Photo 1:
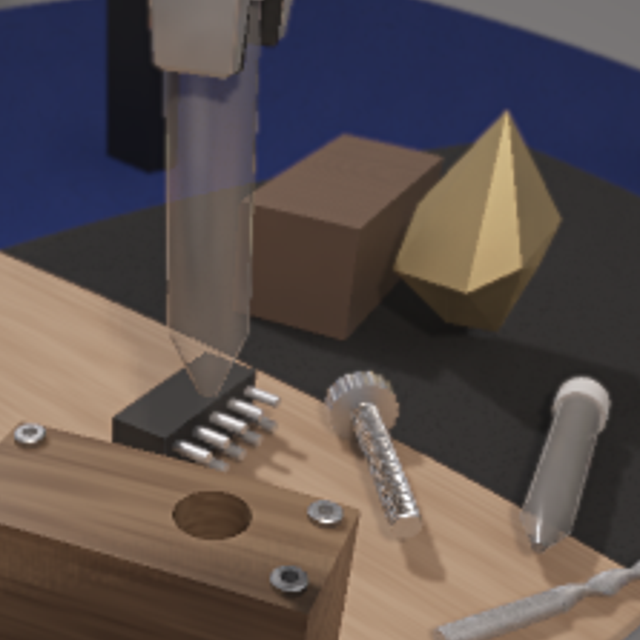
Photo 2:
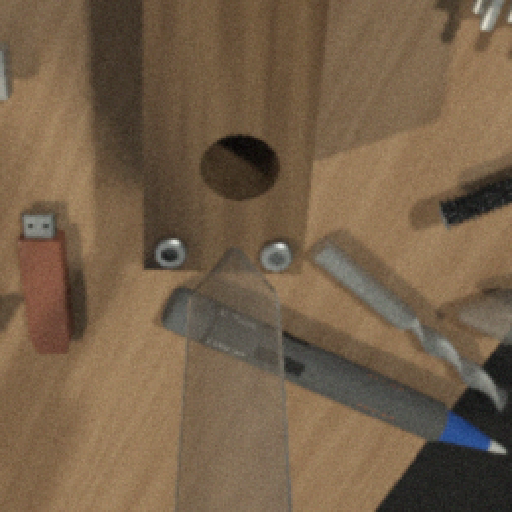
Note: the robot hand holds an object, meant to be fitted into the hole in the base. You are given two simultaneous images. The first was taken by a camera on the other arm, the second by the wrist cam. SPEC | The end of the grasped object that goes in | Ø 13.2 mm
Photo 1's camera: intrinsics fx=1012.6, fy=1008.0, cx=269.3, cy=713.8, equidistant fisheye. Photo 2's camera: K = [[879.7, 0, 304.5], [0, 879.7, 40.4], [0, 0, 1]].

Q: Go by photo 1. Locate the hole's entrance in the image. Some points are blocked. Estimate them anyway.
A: x=212, y=514
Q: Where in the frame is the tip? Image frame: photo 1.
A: x=208, y=392
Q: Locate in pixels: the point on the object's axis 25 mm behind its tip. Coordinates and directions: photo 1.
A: x=209, y=257
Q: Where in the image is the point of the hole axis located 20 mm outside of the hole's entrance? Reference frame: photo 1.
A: x=216, y=426
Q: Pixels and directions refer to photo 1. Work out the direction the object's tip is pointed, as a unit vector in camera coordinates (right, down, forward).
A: [-0.04, 0.67, 0.74]
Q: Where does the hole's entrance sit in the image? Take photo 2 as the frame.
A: x=239, y=168
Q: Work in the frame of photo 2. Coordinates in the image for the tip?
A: x=234, y=255
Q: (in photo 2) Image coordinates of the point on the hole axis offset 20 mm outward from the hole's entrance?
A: x=236, y=237
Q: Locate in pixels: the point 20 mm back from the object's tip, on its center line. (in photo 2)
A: x=233, y=347
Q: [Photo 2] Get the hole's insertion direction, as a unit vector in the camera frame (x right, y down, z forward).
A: [-0.04, -0.44, 0.90]
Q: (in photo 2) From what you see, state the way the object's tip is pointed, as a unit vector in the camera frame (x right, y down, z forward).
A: [-0.07, -0.40, 0.91]
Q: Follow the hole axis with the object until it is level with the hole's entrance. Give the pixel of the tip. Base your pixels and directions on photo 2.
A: x=238, y=160
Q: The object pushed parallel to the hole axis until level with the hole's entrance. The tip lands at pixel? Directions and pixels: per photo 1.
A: x=203, y=513
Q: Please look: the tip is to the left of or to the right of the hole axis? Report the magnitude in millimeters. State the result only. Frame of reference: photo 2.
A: 0 mm
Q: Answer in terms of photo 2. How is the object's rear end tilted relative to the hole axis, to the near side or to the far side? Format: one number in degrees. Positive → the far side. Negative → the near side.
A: -3
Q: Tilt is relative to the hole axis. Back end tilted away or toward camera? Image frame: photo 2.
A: toward
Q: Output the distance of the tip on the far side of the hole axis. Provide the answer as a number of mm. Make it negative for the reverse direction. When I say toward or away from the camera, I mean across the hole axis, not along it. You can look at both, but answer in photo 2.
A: -2
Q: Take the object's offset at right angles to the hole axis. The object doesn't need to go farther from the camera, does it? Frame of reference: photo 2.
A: Yes, it does.
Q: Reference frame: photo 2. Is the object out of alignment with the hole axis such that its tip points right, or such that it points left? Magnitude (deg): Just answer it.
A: left, 2 deg
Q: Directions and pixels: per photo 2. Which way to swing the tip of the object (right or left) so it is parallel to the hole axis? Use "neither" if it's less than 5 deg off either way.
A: neither
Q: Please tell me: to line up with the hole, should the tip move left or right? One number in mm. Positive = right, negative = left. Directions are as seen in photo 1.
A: 2
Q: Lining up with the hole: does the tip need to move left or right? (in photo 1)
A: right
